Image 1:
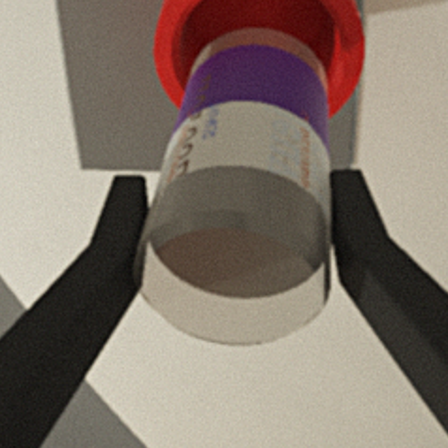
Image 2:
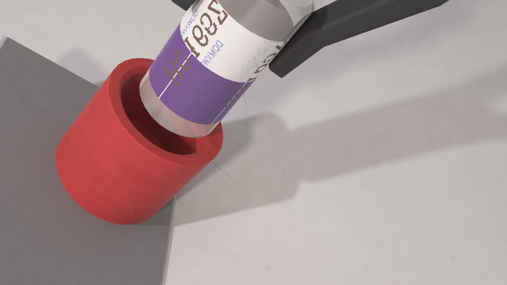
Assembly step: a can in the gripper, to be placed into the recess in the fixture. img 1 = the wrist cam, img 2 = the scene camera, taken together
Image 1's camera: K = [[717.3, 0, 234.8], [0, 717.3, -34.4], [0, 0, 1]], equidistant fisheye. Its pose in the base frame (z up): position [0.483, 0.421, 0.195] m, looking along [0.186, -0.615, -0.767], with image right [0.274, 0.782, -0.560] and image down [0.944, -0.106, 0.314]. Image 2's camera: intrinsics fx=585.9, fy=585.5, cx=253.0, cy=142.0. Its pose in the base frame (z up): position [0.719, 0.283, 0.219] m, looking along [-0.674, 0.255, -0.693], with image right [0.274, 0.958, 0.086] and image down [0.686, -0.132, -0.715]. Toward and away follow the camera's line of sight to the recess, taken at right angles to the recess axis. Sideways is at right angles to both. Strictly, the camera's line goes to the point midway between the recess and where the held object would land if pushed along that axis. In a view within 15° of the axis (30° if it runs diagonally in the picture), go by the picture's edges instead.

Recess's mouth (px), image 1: [259, 55]
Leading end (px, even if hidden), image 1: [258, 85]
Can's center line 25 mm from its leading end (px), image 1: [250, 144]
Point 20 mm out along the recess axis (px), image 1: [260, 96]
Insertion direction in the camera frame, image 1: [0.02, -0.36, 0.93]
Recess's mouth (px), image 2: [169, 109]
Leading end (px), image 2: [176, 106]
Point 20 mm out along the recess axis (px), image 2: [196, 79]
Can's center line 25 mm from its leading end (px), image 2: [208, 63]
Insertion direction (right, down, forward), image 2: [-0.61, 0.56, 0.56]
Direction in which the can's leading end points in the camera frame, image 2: [-0.55, 0.59, 0.59]
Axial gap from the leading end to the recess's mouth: 7 mm
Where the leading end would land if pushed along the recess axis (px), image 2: [166, 117]
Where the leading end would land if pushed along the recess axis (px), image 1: [258, 71]

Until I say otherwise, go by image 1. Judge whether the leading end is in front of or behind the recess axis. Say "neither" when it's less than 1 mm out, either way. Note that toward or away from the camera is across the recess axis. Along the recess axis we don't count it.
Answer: Behind

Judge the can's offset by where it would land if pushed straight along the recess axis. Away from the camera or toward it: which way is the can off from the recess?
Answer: away

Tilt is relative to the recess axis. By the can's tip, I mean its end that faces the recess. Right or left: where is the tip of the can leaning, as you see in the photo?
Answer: right

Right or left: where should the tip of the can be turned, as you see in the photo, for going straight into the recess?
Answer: left

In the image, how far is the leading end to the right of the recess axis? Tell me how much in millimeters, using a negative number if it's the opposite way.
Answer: 0
